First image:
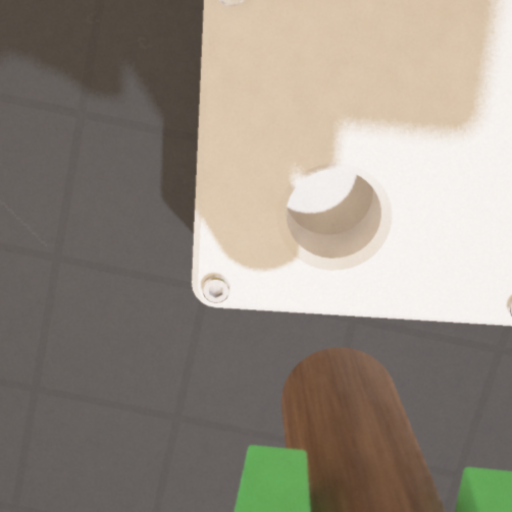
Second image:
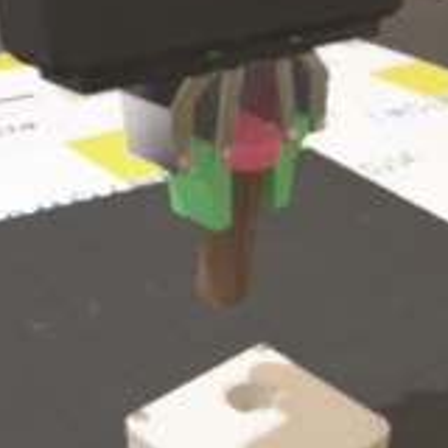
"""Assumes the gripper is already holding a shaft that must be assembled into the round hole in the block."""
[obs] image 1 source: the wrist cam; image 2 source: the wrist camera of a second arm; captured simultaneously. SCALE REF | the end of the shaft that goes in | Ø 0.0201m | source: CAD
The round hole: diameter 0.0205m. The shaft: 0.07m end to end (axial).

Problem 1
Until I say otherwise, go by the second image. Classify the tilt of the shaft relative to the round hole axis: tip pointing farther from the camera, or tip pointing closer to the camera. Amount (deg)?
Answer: farther, 5°
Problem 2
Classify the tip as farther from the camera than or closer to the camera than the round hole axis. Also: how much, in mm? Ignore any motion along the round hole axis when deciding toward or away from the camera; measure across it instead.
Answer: farther, 14.4 mm
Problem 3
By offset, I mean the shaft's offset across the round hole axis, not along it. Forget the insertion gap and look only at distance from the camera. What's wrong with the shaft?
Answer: Too far from the camera.
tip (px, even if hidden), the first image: [338, 398]
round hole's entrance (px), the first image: [334, 217]
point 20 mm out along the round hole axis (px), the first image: [343, 254]
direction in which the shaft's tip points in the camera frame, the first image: [0.02, -0.16, 0.99]
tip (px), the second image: [222, 293]
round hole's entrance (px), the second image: [250, 394]
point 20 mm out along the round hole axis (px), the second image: [252, 355]
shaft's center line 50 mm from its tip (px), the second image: [234, 180]
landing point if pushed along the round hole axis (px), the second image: [220, 371]
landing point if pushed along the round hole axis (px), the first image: [321, 299]
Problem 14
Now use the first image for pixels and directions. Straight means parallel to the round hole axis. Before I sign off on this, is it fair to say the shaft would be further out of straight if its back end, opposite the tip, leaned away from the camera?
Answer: No
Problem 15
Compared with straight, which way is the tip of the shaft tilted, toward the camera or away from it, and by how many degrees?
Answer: Away from the camera, 6°
